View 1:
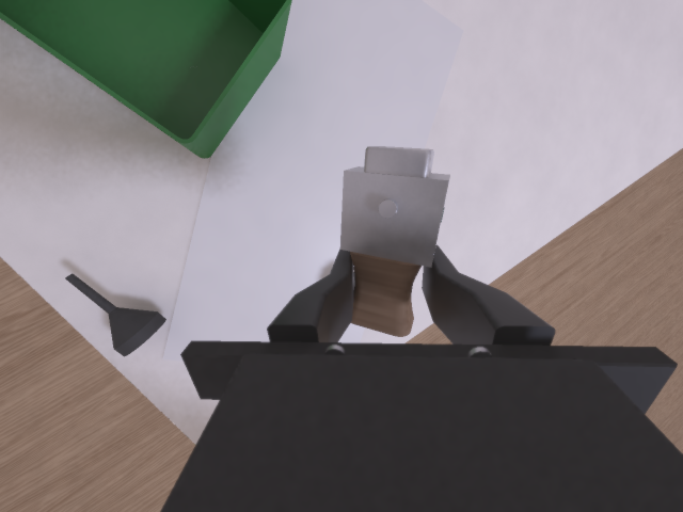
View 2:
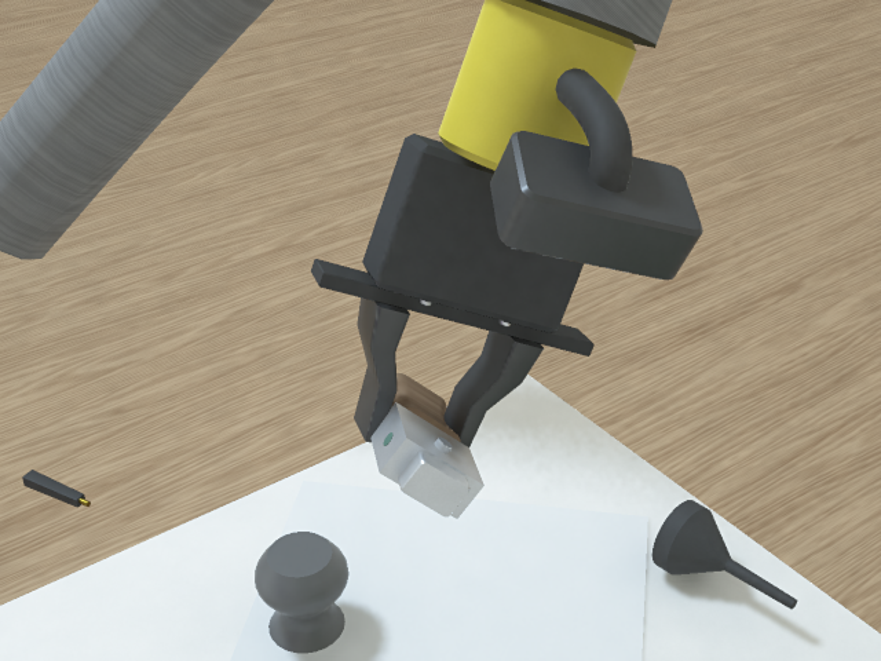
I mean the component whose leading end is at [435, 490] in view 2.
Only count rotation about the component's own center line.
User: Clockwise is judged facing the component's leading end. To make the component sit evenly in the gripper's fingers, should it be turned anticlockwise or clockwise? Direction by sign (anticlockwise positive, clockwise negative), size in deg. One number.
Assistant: +17
